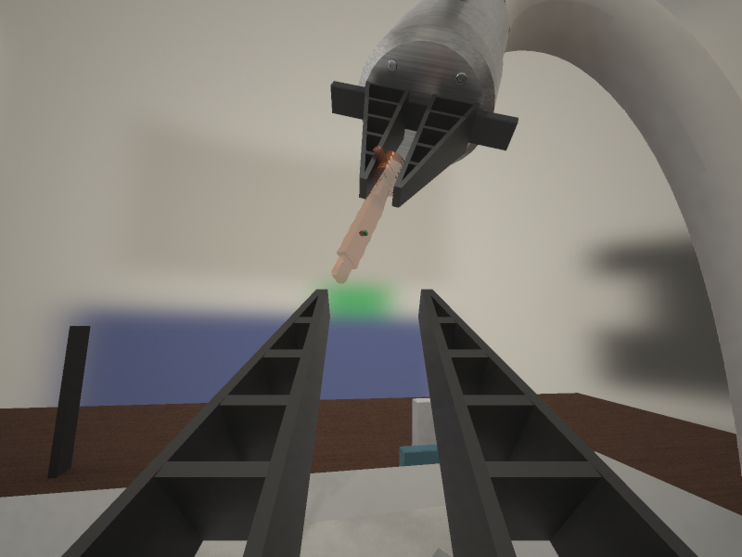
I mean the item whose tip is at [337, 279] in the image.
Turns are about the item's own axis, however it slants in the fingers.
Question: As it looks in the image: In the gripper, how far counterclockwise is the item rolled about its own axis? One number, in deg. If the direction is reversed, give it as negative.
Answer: +30
